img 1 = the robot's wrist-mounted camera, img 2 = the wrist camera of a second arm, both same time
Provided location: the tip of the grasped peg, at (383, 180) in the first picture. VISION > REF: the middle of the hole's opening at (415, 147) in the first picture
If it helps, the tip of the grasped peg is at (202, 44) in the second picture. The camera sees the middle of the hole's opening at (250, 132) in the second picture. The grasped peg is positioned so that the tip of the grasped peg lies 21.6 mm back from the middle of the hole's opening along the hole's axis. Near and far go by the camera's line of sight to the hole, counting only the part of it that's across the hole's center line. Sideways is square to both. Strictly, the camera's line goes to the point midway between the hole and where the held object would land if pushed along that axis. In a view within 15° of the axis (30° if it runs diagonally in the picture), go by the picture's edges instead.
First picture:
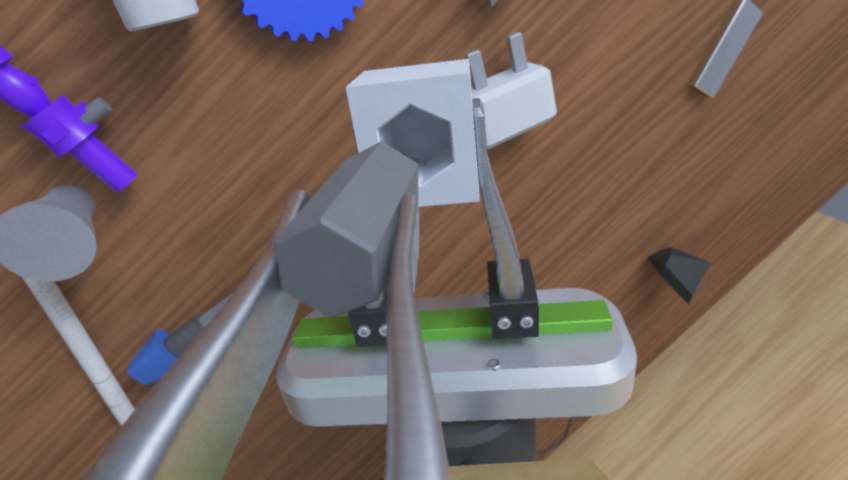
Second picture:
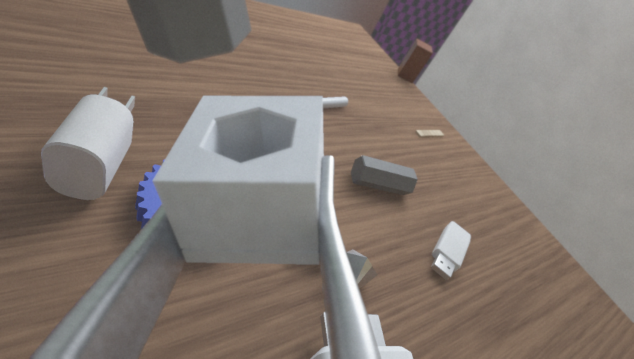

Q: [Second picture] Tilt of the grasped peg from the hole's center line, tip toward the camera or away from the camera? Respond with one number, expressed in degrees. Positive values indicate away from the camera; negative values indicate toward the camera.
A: -1
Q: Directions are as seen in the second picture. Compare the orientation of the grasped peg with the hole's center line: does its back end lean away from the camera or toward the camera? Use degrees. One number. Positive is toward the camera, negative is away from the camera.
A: -1
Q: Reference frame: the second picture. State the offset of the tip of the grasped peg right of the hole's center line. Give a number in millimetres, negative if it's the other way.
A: -6
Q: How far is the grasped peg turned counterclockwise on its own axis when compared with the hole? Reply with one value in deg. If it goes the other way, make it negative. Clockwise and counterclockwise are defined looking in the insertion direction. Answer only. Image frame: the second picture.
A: -8
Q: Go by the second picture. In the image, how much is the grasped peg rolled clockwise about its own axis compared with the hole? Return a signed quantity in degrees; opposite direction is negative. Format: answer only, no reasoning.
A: 8
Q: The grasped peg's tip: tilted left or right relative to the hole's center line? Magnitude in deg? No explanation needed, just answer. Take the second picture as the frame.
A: Right, 4°
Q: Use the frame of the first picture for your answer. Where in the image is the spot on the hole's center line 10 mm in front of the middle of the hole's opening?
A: (412, 158)
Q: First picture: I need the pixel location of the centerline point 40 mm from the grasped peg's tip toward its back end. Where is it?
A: (331, 262)
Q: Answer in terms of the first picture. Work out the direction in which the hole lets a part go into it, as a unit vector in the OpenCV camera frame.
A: [0.06, -0.47, 0.88]
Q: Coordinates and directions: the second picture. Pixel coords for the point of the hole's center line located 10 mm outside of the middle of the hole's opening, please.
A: (243, 94)
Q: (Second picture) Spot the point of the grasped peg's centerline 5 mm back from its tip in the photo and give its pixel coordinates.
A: (194, 17)
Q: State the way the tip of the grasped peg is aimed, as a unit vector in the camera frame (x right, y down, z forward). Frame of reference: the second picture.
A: [0.09, 0.76, 0.65]
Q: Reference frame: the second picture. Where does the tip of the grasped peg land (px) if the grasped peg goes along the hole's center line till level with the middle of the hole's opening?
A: (223, 134)
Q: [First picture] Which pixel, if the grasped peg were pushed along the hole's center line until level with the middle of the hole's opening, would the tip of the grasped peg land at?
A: (394, 153)
